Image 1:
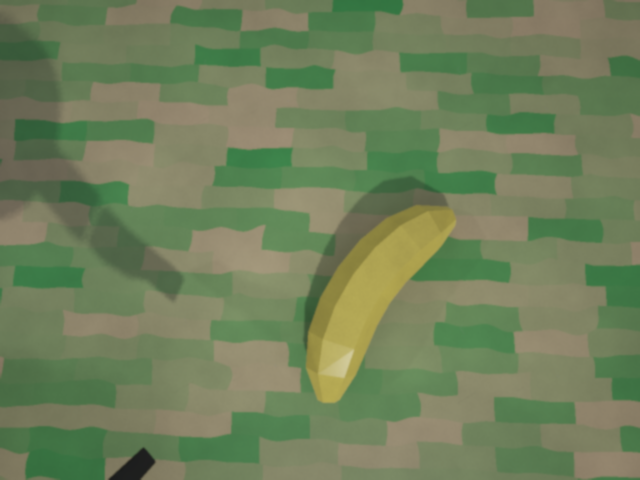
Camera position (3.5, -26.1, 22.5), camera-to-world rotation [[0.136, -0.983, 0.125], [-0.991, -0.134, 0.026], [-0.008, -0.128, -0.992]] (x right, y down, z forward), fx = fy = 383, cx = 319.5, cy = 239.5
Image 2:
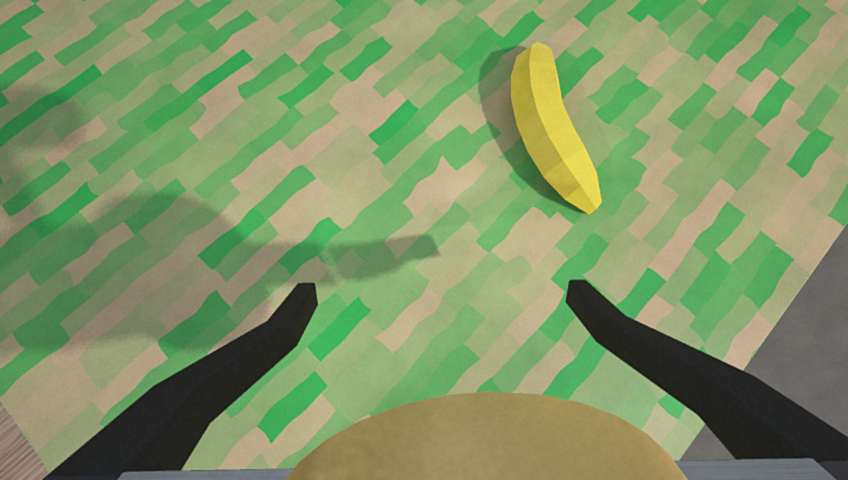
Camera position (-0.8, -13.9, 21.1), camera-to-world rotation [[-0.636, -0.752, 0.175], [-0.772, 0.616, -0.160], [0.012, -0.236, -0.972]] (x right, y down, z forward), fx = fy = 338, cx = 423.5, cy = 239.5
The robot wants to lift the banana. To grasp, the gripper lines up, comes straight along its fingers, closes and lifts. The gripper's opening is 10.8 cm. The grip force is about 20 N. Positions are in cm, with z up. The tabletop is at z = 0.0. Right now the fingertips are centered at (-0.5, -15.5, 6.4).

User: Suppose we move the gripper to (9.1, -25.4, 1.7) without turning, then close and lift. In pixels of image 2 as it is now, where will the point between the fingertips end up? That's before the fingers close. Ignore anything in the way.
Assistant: (459, 90)

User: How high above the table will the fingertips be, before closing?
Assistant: 1.7 cm

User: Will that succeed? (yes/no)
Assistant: no

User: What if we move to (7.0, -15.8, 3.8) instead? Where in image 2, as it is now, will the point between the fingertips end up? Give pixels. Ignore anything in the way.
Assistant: (355, 186)

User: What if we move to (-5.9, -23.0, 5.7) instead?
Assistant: (643, 280)

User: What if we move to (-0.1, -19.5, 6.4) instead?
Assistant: (505, 228)

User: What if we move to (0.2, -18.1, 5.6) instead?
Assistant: (474, 246)

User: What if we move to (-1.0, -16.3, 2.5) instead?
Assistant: (456, 296)
